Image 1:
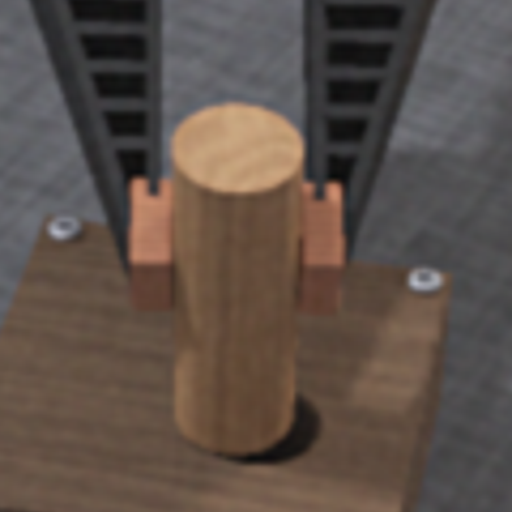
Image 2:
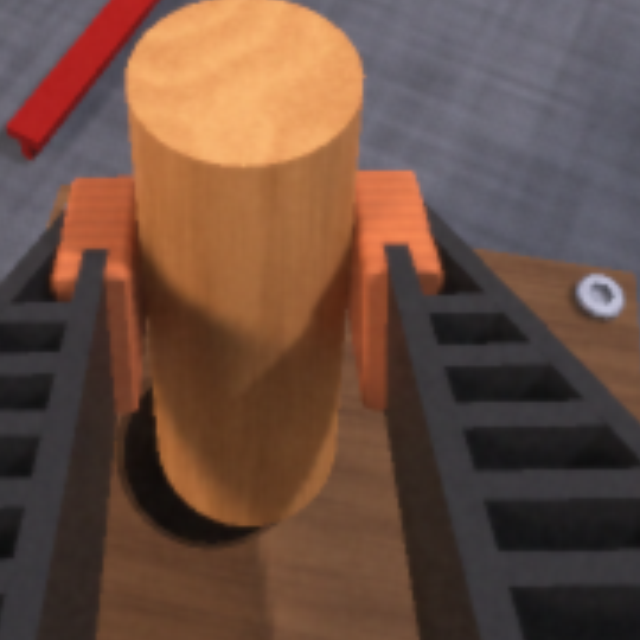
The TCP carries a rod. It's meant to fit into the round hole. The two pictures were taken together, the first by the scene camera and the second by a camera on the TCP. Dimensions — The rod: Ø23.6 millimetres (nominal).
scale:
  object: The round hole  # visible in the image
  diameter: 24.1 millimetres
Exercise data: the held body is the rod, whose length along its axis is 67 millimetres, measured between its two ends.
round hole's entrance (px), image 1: (257, 423)
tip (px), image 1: (233, 411)
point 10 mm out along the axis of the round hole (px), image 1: (258, 383)
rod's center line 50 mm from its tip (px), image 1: (236, 219)
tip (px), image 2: (246, 435)
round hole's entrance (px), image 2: (212, 443)
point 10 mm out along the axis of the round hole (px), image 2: (209, 411)
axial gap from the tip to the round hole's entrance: 2.9 mm
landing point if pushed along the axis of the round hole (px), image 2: (247, 444)
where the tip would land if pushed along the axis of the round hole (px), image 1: (233, 422)
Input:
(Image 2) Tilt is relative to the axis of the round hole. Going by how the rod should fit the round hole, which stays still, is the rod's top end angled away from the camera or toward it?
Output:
The top end is angled 6 degrees away from the camera.
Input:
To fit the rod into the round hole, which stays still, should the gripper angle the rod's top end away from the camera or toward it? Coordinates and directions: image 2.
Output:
Angle the top end 6 degrees toward the camera.
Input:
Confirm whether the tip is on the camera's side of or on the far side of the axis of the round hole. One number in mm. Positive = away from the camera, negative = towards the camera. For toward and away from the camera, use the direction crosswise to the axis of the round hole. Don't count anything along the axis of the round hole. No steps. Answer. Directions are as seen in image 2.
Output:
-0.4
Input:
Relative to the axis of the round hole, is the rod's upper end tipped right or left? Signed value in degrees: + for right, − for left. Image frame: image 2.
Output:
1
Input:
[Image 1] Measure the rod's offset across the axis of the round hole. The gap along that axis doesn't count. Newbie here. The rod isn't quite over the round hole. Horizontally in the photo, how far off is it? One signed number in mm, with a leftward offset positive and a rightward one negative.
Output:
+4.7 mm
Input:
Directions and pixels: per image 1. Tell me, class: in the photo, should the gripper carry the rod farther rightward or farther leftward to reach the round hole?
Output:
It should carry it farther rightward.
